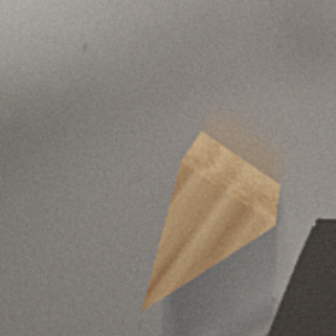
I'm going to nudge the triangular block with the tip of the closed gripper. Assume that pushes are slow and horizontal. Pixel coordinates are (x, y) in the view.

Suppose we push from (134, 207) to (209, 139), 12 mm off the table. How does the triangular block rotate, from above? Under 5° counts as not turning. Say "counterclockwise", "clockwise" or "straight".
clockwise
